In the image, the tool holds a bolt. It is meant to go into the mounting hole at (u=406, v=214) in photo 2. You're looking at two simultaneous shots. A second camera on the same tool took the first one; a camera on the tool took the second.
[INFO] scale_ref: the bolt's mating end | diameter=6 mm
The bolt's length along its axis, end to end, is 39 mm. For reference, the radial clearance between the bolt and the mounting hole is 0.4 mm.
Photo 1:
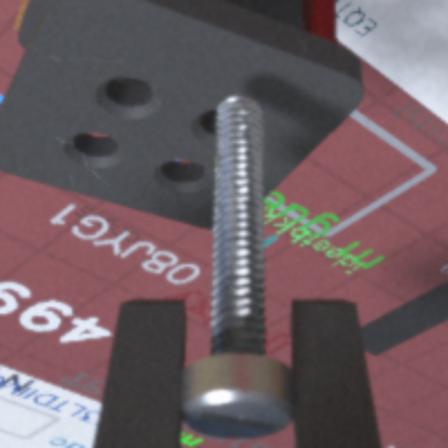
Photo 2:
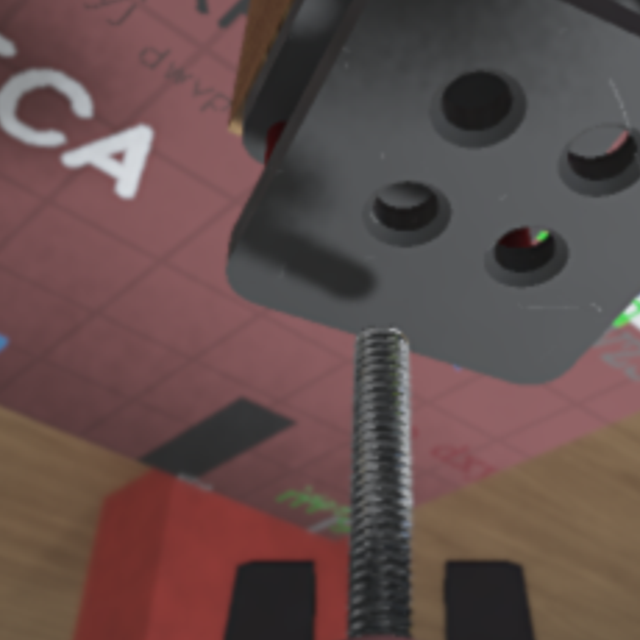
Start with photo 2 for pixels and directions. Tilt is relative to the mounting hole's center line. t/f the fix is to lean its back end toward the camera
true
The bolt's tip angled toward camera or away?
toward
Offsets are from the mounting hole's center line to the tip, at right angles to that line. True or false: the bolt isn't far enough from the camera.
False
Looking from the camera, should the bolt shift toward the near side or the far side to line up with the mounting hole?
Near side
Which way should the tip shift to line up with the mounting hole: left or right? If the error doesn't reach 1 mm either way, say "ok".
right
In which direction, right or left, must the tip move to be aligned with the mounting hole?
right
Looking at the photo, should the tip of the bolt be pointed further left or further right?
It should be pointed further left.
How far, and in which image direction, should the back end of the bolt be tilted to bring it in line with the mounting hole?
2° to the right
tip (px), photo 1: x=239, y=109
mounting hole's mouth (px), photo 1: x=222, y=129
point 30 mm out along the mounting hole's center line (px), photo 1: x=209, y=327
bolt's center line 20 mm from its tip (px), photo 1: x=238, y=246
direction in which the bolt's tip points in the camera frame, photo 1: [0.00, -0.73, 0.68]
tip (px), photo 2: x=381, y=341
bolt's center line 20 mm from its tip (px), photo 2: x=380, y=506
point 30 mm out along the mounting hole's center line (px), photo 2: x=423, y=456
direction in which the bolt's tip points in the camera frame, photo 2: [0.00, -0.73, 0.68]
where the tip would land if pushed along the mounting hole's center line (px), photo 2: x=380, y=299
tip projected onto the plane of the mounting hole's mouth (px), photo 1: x=241, y=73
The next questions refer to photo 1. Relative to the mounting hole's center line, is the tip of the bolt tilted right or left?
left
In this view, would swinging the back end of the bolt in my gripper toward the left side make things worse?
No
